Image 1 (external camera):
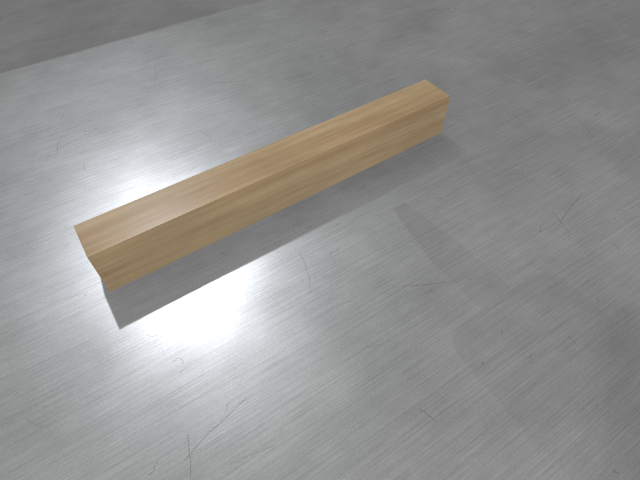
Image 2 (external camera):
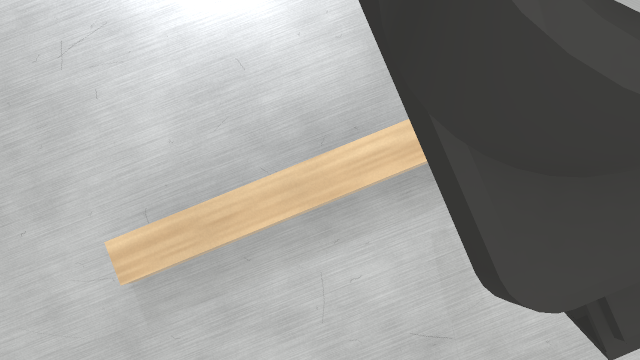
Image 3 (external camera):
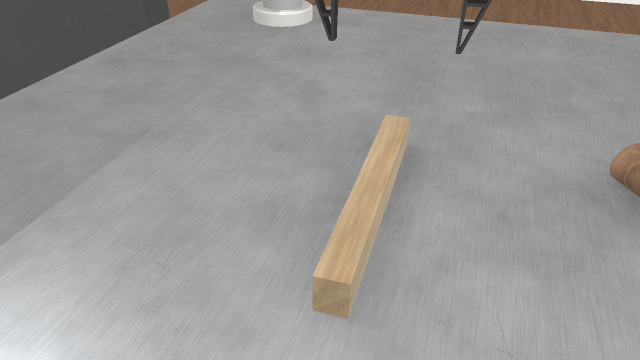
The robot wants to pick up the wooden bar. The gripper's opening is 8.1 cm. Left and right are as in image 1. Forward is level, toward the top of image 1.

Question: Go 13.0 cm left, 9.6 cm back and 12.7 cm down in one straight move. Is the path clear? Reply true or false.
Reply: false
